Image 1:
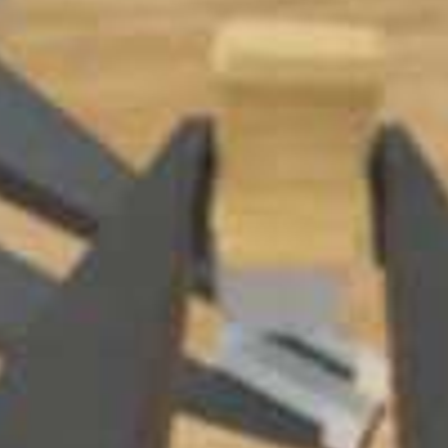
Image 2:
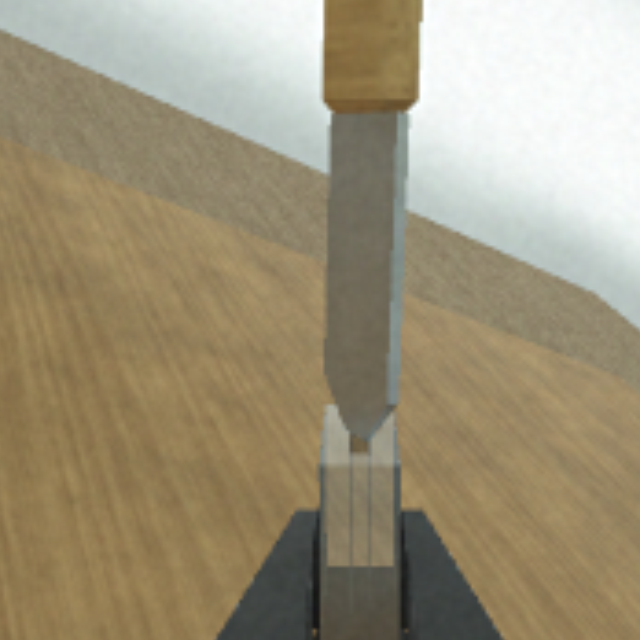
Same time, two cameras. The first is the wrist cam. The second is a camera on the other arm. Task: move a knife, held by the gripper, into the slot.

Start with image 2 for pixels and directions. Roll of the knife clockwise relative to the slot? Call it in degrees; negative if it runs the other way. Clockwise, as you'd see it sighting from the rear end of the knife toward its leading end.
-27
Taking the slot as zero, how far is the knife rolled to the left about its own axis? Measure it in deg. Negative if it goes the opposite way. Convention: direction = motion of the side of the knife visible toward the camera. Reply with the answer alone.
-27
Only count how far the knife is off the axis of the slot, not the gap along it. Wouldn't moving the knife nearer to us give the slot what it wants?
No
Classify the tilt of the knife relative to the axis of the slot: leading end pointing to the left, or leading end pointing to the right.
Left
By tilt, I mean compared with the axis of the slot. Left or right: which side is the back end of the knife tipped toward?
Right
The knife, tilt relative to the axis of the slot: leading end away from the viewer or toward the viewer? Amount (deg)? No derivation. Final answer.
2° toward
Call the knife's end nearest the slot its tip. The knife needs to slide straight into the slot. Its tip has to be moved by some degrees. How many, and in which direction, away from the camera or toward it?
2 degrees, away from the camera.
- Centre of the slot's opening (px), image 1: (301, 349)
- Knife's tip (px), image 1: (276, 332)
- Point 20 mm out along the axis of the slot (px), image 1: (304, 317)
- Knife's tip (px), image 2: (357, 434)
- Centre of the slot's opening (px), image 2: (359, 431)
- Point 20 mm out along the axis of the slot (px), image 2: (359, 317)
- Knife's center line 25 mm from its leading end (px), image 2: (362, 285)
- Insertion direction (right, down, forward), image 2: [0.00, 0.98, 0.19]
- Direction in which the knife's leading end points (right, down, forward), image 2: [-0.03, 0.99, 0.16]
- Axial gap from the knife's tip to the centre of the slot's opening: 1 mm
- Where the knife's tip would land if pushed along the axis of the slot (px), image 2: (357, 442)
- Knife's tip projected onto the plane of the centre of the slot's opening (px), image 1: (276, 334)
